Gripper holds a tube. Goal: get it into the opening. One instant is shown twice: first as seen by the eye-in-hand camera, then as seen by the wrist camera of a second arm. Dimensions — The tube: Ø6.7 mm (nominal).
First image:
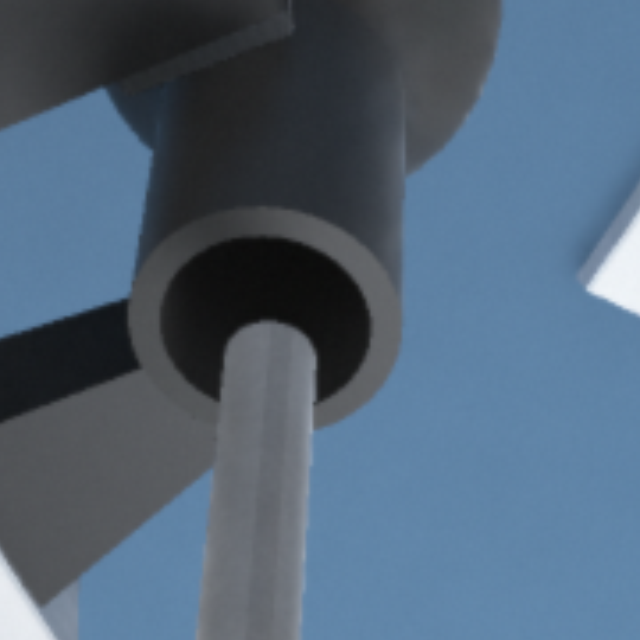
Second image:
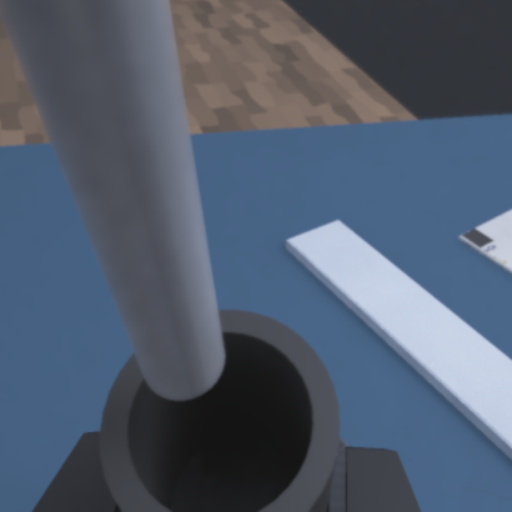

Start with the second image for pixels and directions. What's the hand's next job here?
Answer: It's lined up and straight, so guide it straight in.
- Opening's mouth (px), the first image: (265, 328)
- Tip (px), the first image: (270, 360)
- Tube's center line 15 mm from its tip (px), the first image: (259, 498)
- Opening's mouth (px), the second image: (220, 418)
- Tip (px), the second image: (183, 359)
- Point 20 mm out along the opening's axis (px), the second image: (199, 313)
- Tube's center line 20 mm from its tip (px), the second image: (145, 218)
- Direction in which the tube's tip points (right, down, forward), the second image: [0.00, 0.66, 0.75]
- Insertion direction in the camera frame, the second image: [0.00, 0.66, 0.75]
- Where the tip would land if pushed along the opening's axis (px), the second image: (193, 395)
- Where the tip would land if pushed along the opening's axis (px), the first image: (275, 293)
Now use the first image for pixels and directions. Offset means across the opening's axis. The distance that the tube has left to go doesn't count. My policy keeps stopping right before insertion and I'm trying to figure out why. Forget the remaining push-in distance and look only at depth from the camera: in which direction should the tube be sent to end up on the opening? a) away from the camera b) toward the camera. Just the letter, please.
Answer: a
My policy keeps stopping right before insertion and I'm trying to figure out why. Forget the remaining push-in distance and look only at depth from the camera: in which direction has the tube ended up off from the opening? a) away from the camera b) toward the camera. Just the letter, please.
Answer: b
